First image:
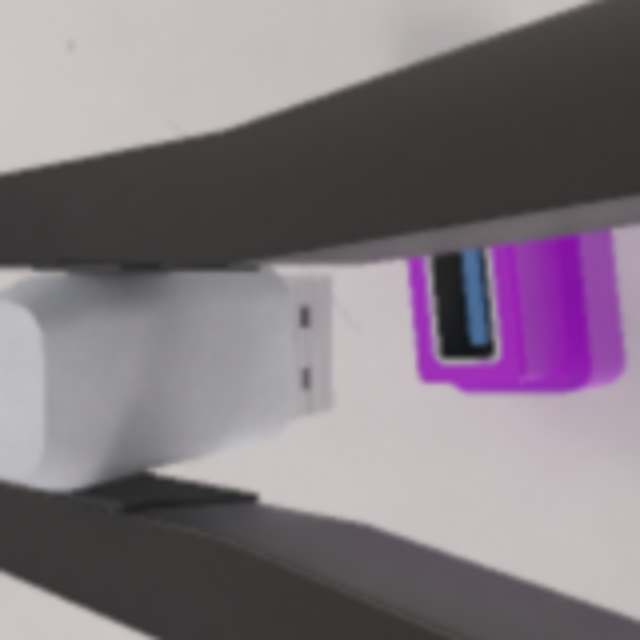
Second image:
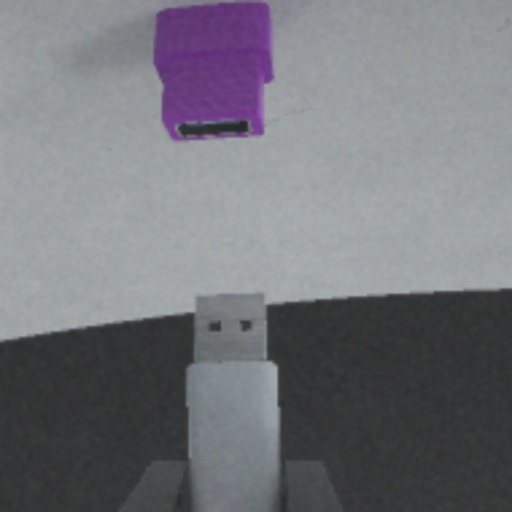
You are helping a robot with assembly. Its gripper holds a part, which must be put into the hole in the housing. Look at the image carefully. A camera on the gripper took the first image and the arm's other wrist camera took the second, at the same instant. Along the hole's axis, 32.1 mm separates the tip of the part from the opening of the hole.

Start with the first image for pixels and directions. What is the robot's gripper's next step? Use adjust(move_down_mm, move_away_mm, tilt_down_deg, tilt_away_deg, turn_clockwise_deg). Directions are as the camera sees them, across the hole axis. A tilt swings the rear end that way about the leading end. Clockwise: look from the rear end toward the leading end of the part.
adjust(-2.8, -1.9, -1, 0, -5)
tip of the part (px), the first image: (307, 341)
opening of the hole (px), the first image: (461, 296)
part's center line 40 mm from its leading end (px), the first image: (68, 378)
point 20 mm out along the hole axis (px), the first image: (380, 303)
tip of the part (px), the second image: (230, 296)
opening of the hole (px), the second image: (213, 128)
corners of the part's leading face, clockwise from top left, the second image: (194, 295), (265, 292), (265, 298), (197, 300)
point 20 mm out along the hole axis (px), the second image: (212, 228)
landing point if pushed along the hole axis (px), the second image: (231, 131)
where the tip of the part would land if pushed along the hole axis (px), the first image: (445, 326)
